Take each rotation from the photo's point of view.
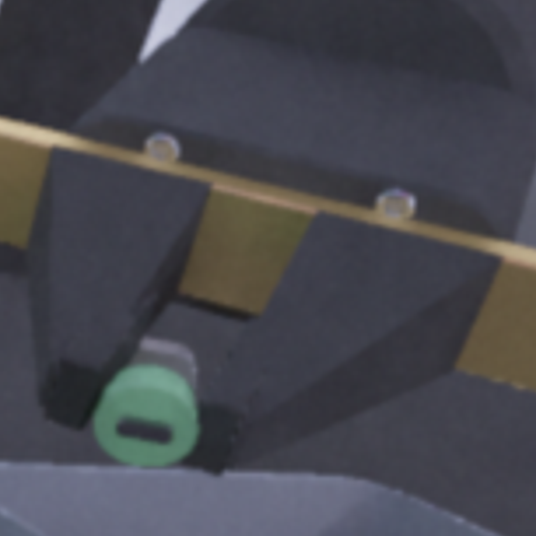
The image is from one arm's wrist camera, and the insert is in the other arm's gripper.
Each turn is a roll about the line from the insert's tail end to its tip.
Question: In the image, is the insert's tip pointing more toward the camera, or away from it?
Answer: toward
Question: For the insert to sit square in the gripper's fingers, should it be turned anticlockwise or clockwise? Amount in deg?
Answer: clockwise, 6.7°
